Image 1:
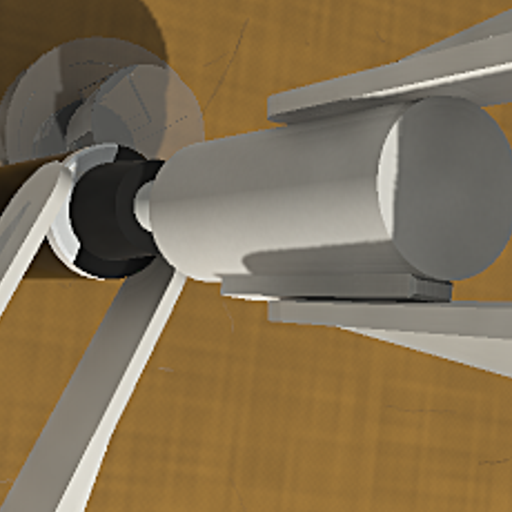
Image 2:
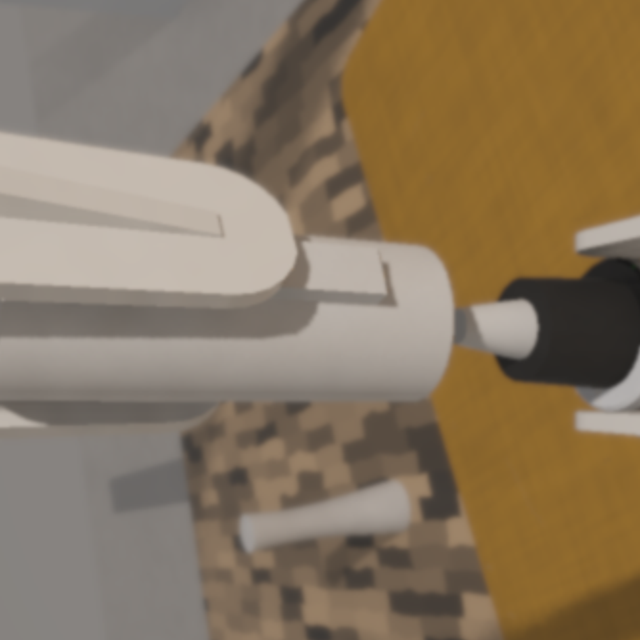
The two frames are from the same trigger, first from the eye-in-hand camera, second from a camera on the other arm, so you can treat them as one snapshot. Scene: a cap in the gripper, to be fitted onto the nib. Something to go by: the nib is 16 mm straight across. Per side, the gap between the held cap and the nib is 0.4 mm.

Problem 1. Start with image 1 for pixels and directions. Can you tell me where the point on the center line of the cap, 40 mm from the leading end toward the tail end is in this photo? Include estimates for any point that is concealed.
[394, 193]

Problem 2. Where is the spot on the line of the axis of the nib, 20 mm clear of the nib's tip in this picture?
[267, 195]

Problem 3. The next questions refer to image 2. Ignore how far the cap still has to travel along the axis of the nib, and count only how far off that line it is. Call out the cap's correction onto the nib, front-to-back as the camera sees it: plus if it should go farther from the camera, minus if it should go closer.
+2 mm

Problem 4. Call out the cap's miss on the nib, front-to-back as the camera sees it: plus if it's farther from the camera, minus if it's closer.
-2 mm

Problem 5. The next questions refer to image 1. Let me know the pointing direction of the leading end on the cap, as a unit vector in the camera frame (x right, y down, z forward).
[-0.49, 0.03, 0.87]

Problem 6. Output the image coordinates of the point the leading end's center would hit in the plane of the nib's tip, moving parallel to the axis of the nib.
[183, 214]

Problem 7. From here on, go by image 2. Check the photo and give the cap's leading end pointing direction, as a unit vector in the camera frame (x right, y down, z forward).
[0.84, 0.01, 0.54]

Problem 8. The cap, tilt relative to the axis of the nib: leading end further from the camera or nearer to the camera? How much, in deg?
Nearer, 0.1 degrees

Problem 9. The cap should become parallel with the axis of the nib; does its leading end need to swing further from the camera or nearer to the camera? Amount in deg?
Further, 0.1 degrees

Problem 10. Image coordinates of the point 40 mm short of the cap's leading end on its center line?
[80, 308]

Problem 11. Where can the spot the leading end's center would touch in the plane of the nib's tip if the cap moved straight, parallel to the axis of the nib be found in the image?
[465, 326]

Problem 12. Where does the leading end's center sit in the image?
[415, 324]

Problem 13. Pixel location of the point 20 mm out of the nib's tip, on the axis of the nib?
[315, 319]

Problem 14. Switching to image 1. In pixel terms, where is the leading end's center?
[209, 211]

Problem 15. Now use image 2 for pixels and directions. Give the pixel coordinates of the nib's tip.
[457, 326]

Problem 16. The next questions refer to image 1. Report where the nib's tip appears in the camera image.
[190, 203]
